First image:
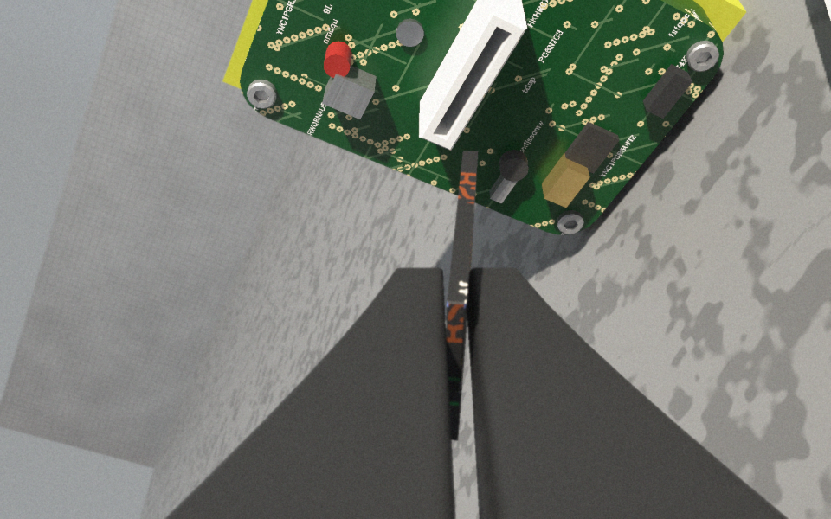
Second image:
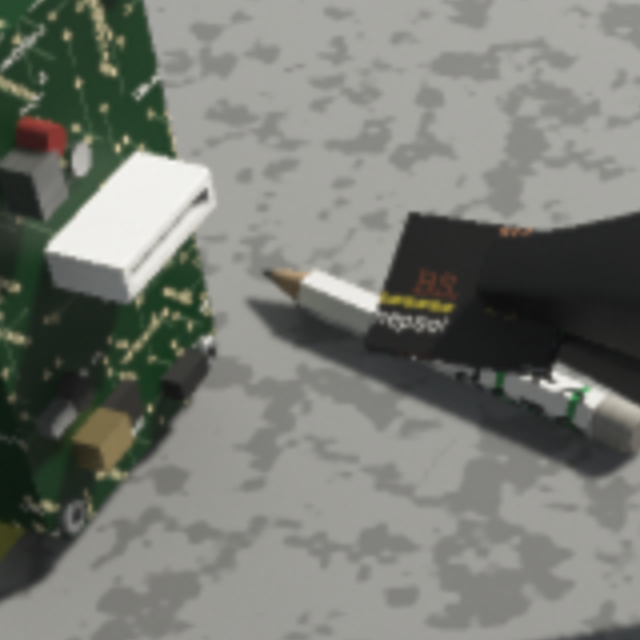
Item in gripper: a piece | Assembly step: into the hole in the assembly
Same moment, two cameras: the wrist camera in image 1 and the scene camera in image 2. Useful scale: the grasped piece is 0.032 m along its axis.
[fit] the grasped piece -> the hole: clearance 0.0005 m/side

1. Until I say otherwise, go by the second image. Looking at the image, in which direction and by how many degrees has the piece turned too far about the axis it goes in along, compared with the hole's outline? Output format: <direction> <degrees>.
counterclockwise 26
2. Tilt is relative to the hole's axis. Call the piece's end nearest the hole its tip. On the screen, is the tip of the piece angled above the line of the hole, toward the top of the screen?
No
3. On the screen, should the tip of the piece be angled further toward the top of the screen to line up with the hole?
Yes
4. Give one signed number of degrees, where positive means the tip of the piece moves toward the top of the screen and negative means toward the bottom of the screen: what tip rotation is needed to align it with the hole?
4
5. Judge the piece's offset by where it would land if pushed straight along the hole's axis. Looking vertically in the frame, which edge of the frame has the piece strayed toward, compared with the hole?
The top edge
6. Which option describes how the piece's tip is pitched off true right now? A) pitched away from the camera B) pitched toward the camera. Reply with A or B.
A
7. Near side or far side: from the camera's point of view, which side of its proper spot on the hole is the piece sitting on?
Near side
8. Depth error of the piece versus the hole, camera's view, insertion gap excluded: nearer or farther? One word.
nearer
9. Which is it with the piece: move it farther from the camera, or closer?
Move it farther from the camera, 1.8 mm.
